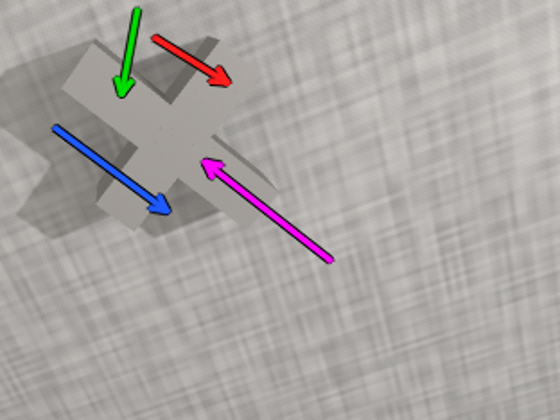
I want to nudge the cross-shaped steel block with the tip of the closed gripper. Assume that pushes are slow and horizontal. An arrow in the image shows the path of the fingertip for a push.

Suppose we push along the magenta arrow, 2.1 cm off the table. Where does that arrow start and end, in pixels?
From [330, 260] to [205, 162]

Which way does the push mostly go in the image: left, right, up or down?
left

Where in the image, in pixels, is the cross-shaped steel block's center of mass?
[171, 134]

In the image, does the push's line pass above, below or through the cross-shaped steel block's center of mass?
Through it

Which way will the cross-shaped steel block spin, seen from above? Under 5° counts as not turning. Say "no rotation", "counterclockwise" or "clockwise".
no rotation
